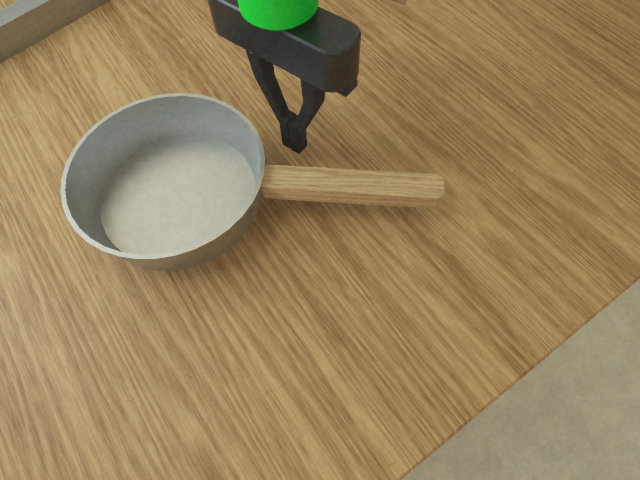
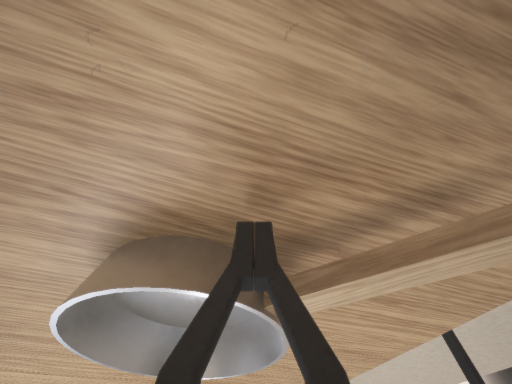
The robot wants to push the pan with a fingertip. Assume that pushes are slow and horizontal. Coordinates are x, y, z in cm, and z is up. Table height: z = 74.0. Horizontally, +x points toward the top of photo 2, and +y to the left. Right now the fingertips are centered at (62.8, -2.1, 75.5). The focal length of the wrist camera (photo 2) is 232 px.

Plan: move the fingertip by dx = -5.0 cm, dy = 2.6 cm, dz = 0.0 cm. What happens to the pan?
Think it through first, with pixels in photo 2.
The push goes from (254, 228) to (216, 280).
In photo 2, it goes mostly down.
The center of mass is at (196, 304).
The push's line passes through the center of mass.
Pushing down, through the center of mass, slides it with almost no turn.
Answer: It slides along with almost no turn.

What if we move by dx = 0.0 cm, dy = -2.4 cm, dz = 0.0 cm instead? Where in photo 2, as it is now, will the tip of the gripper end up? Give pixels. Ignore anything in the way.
(298, 228)

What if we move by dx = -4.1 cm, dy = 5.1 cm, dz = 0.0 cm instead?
(175, 272)
